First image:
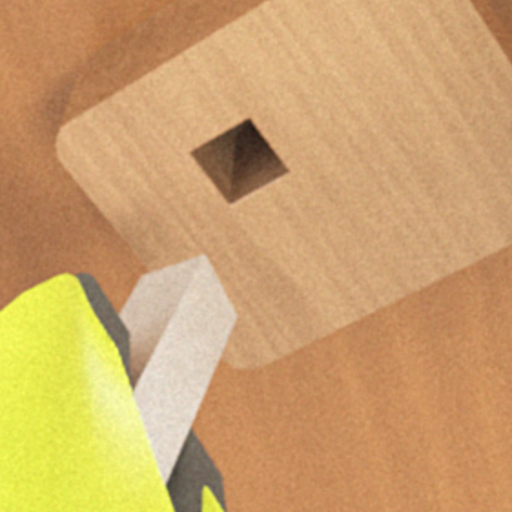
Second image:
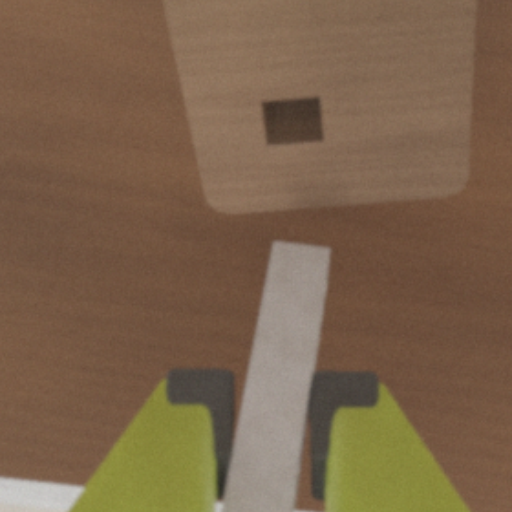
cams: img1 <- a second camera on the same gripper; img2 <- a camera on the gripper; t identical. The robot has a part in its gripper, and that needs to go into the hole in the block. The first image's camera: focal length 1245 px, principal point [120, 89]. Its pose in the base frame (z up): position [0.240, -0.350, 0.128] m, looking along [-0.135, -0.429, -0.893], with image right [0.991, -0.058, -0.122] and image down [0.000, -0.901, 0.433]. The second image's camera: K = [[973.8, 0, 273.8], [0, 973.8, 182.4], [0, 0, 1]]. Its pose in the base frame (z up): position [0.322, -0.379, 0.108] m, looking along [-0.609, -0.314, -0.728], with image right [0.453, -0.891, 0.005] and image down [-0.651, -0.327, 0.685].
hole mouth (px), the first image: [239, 163]
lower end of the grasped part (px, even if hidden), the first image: [190, 293]
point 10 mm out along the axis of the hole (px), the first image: [236, 203]
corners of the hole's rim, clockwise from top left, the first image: [188, 153], [249, 118], [289, 172], [229, 206]
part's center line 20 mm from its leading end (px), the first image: [139, 394]
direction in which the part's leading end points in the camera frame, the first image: [0.30, -0.35, 0.89]
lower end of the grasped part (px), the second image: [301, 258]
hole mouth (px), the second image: [293, 122]
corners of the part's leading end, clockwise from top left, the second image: [277, 240], [327, 247], [325, 276], [276, 269]
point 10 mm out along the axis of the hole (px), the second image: [294, 164]
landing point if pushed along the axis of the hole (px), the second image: [297, 148]
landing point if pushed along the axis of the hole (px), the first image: [204, 184]
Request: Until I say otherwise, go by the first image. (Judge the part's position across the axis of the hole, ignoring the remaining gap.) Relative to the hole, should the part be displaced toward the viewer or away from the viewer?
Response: Toward the viewer
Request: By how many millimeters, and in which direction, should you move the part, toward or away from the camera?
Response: 3.7 mm toward the camera
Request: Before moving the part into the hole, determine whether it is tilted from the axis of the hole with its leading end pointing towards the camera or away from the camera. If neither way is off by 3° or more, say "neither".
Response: away
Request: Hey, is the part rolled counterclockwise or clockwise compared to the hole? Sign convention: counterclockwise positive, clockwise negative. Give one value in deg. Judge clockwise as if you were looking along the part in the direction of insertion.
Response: -7
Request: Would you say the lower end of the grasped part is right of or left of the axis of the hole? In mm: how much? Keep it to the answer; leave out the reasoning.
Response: left, 4.2 mm
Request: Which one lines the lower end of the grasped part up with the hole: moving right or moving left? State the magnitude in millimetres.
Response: right, 4.2 mm
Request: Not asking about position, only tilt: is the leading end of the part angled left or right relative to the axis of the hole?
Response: right
